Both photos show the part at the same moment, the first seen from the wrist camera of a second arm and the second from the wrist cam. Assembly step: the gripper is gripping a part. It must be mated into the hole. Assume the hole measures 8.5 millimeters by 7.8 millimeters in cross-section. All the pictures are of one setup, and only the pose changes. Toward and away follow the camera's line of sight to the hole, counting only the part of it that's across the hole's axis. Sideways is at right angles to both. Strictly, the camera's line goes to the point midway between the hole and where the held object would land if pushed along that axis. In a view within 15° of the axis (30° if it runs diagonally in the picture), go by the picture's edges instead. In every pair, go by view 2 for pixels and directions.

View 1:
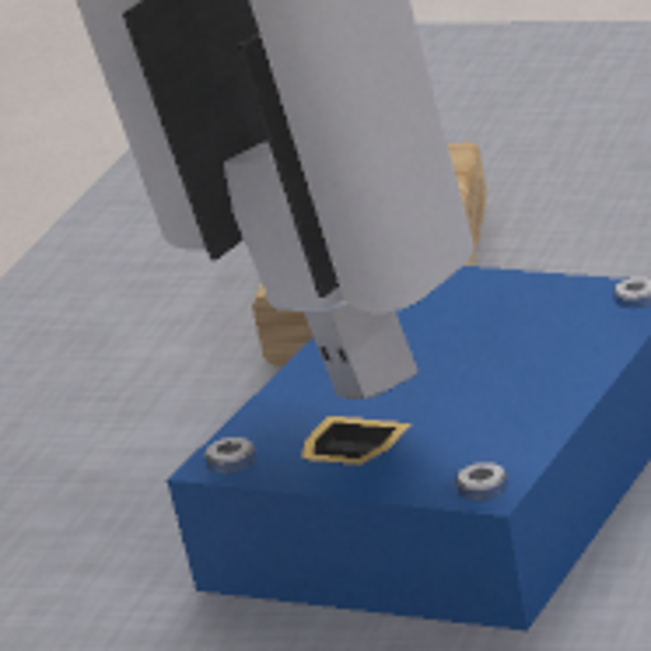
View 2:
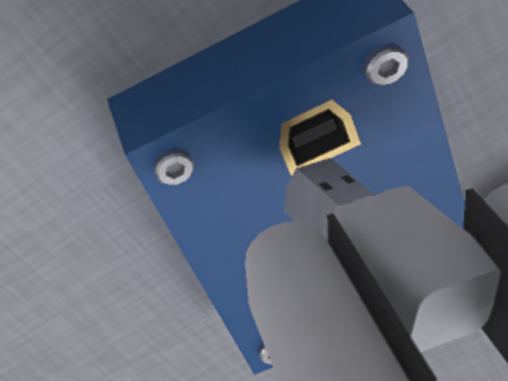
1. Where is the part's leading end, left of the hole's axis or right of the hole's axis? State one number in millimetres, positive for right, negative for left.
-4

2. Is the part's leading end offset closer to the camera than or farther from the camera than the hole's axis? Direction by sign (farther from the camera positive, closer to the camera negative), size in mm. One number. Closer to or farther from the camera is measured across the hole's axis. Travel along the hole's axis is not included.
1

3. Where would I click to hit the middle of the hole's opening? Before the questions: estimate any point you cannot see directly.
(316, 136)

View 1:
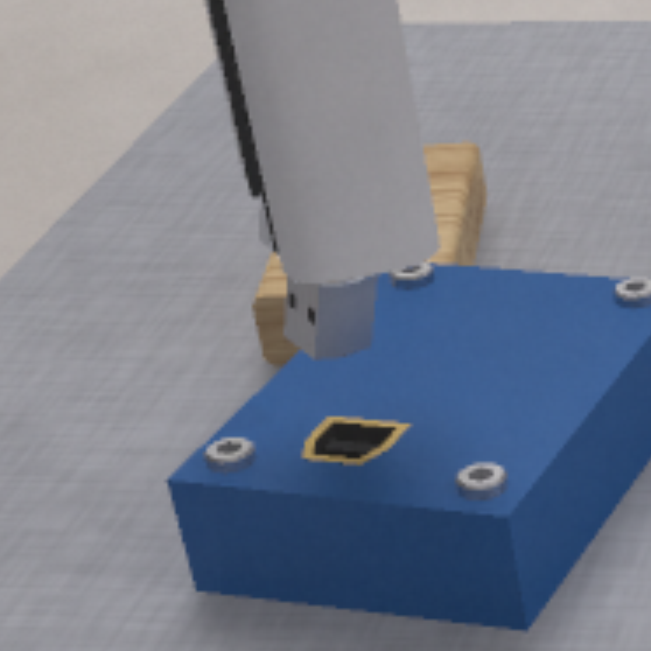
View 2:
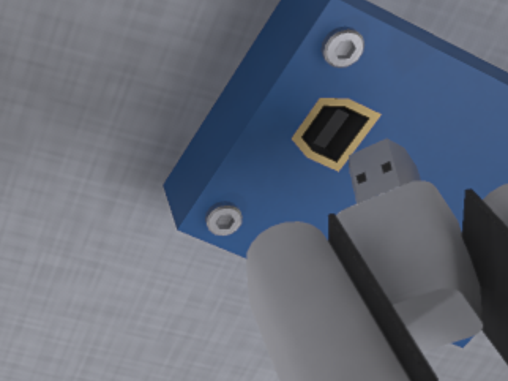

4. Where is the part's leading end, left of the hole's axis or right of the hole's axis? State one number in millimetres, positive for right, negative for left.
2

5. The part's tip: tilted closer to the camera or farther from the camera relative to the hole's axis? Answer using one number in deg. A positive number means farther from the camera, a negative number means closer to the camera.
-6

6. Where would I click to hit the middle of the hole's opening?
(332, 131)
